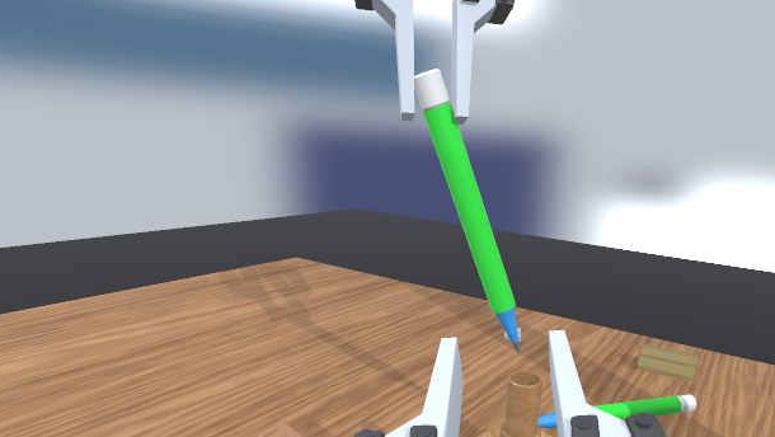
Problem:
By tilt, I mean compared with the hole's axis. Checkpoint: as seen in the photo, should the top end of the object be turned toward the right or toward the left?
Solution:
right
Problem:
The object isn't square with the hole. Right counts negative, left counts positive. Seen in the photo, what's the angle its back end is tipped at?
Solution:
20°
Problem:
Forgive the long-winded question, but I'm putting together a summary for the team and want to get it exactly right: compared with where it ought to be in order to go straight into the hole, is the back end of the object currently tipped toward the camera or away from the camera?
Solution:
Toward
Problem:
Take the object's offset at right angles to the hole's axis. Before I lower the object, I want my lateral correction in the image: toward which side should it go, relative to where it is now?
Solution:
The right.
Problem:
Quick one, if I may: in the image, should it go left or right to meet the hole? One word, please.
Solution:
right
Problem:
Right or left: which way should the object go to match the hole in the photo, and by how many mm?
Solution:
Right, 4.8 mm
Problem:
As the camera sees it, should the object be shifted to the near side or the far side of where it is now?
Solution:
the near side
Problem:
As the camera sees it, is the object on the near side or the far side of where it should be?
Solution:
the far side
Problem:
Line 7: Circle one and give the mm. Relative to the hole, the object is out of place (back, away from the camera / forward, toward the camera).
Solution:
Back, away from the camera, 10.3 mm
